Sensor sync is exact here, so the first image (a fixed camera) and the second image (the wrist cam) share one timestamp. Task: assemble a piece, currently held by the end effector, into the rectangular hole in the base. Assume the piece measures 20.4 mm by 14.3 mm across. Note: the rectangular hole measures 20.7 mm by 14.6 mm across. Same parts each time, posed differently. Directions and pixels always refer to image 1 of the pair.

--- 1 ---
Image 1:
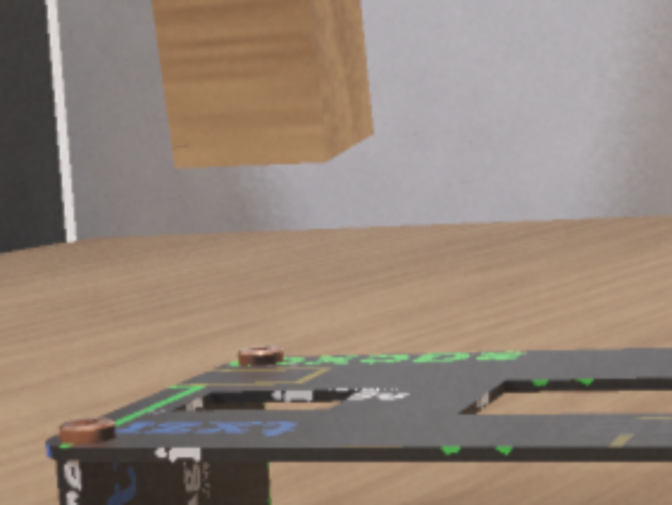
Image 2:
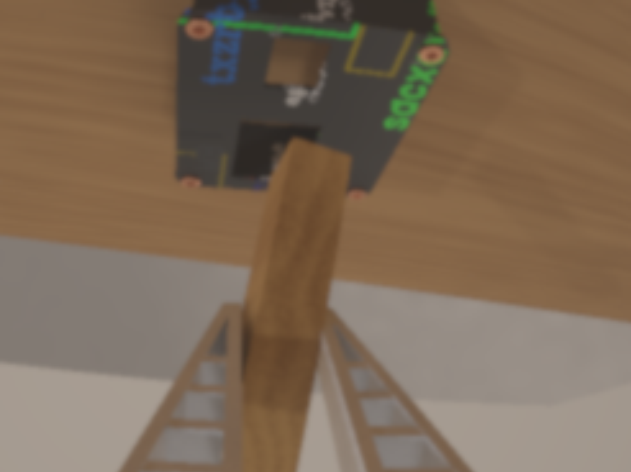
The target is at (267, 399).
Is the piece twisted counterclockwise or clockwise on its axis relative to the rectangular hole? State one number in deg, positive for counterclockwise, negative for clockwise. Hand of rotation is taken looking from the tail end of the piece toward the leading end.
-7

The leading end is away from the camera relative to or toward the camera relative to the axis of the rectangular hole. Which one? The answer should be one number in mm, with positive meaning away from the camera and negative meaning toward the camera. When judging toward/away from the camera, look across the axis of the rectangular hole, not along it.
1.8

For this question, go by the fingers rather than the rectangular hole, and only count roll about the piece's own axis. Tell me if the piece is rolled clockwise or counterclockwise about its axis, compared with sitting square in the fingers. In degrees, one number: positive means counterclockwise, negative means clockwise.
-11

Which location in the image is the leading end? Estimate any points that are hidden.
(274, 151)

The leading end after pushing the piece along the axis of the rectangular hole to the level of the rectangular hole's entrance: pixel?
(288, 396)

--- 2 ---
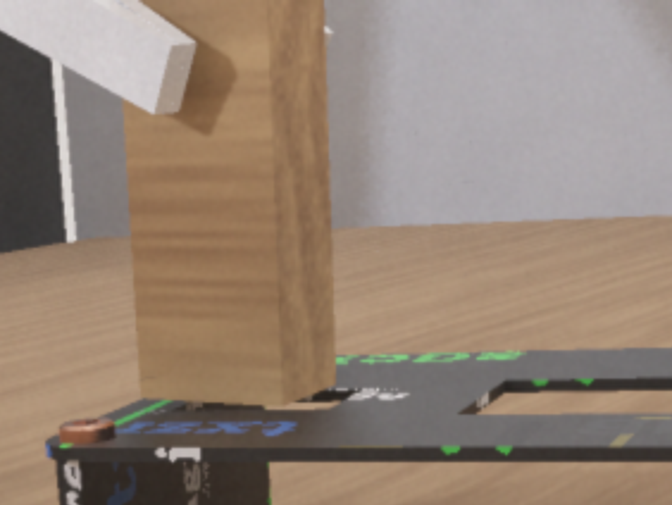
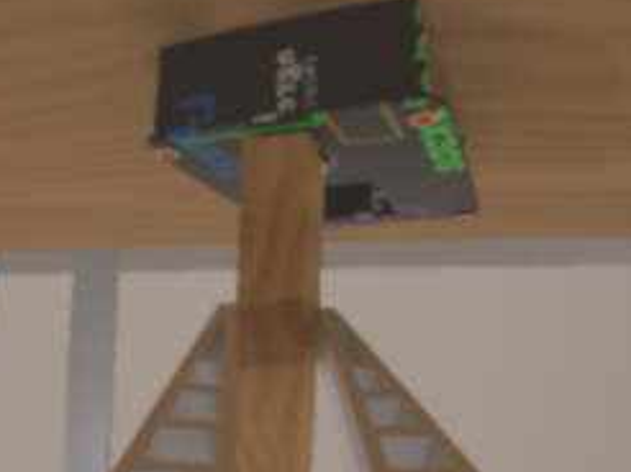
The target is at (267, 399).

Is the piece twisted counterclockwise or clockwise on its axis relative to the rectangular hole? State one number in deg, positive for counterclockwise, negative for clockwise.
-9

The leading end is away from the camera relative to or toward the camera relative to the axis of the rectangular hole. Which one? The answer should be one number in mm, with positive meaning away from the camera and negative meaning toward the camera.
1.3

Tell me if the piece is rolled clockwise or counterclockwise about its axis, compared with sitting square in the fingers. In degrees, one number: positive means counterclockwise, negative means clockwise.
18

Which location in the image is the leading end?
(238, 391)

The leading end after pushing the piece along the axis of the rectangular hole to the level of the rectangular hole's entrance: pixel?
(239, 400)

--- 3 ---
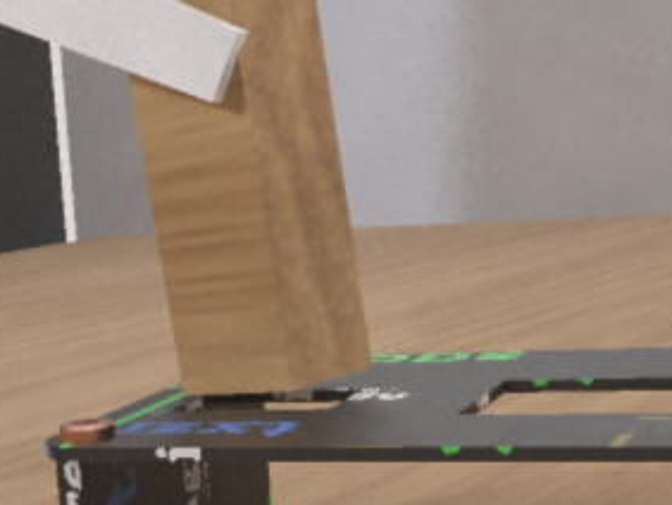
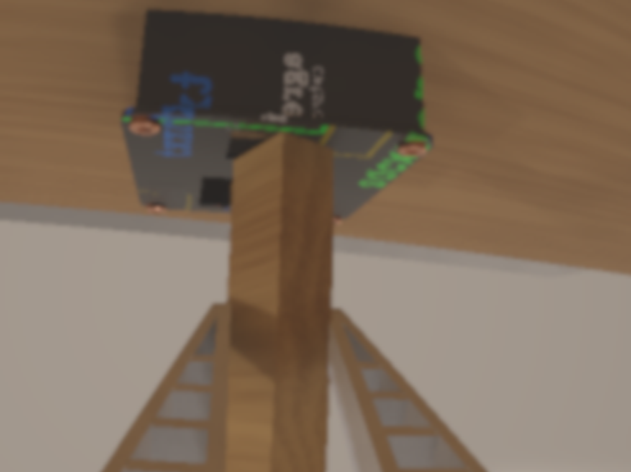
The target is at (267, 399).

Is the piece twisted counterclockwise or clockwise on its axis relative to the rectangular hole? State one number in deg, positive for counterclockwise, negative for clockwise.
-26

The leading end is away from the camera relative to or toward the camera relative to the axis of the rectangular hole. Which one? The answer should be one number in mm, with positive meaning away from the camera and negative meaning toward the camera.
5.4

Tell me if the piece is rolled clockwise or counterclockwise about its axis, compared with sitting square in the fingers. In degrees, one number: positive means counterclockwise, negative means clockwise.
-30

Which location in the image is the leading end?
(276, 381)

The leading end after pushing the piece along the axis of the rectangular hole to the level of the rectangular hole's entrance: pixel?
(277, 392)

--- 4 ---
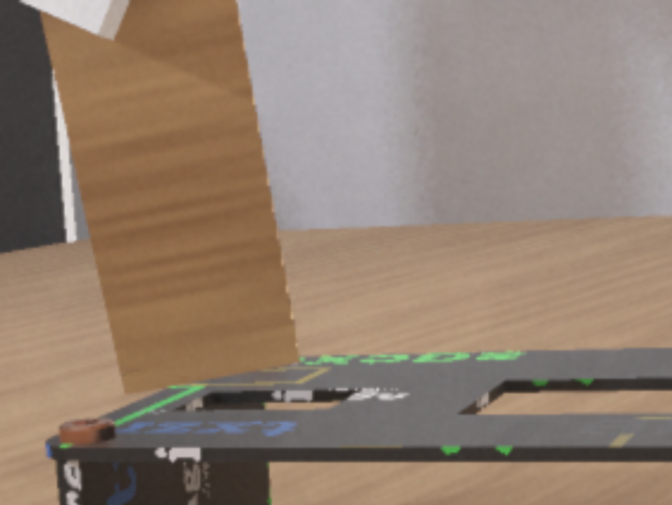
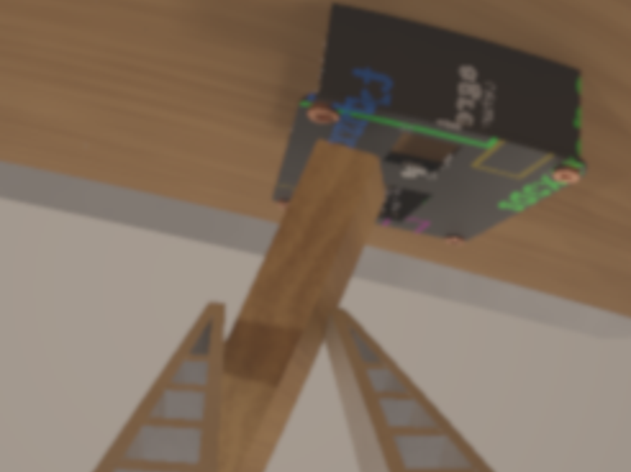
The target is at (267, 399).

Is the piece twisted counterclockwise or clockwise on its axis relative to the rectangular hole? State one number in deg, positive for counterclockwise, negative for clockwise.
20

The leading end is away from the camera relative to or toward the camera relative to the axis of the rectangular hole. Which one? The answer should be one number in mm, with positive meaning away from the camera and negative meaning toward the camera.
-14.8

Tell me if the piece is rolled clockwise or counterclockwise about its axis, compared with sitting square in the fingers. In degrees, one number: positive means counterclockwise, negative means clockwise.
20

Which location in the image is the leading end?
(211, 357)

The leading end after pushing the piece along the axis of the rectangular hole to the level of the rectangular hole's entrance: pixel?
(215, 422)

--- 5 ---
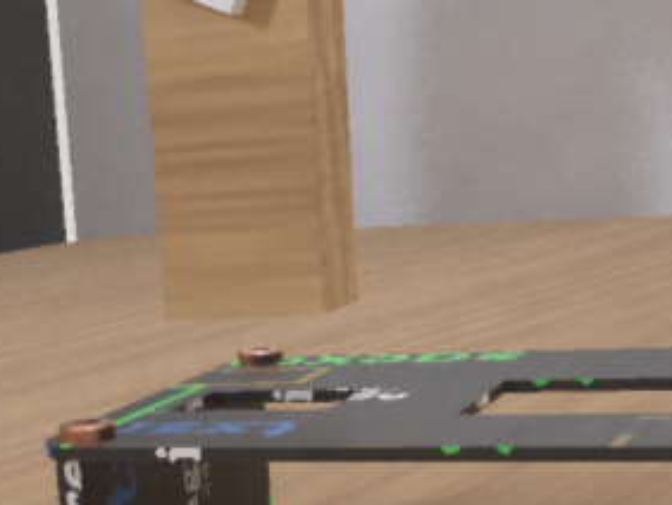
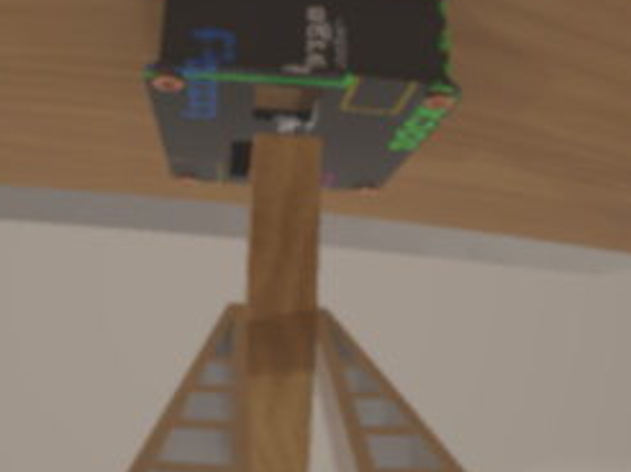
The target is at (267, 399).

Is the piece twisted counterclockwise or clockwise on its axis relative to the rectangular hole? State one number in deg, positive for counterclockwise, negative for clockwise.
0

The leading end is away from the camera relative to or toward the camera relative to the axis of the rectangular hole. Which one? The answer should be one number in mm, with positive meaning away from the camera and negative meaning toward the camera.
0.0

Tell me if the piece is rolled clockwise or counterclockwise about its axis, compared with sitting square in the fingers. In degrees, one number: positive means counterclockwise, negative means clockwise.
0

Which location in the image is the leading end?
(262, 310)

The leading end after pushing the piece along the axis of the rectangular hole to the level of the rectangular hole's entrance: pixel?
(267, 399)
